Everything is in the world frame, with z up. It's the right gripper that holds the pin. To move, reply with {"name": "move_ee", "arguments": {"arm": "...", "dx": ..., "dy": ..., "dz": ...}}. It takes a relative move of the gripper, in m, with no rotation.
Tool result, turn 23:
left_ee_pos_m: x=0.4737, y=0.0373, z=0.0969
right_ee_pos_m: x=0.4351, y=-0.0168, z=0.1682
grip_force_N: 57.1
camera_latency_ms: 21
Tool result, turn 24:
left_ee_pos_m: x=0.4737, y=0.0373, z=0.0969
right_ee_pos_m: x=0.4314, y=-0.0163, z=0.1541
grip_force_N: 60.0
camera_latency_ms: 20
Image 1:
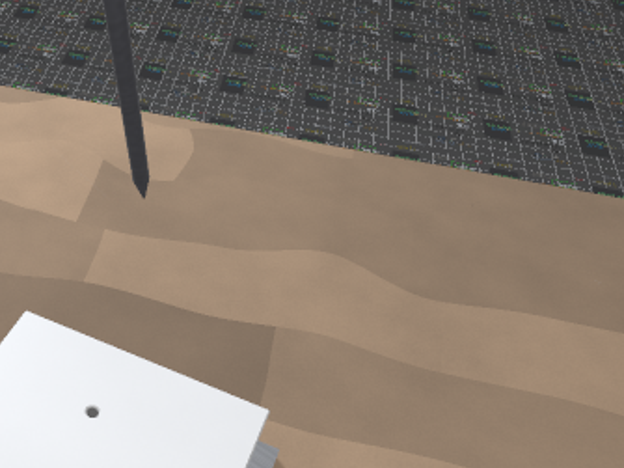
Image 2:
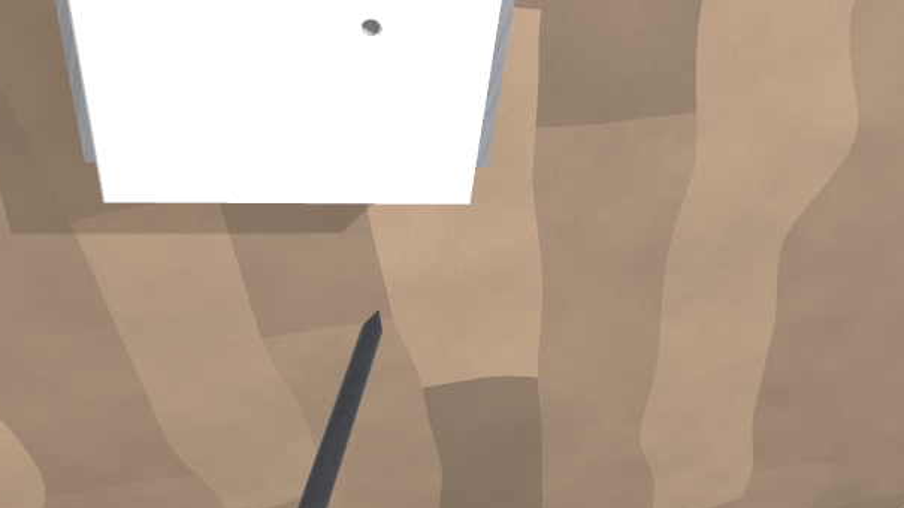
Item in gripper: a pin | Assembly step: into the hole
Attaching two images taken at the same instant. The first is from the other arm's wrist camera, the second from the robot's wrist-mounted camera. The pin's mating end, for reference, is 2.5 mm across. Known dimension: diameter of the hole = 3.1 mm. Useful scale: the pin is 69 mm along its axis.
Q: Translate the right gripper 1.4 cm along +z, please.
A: {"name": "move_ee", "arguments": {"arm": "right", "dx": 0.0000, "dy": 0.0000, "dz": 0.0140}}
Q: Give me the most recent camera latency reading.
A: 20 ms
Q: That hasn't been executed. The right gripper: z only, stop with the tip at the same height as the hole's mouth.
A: {"name": "move_ee", "arguments": {"arm": "right", "dx": 0.0000, "dy": 0.0000, "dz": -0.0635}}
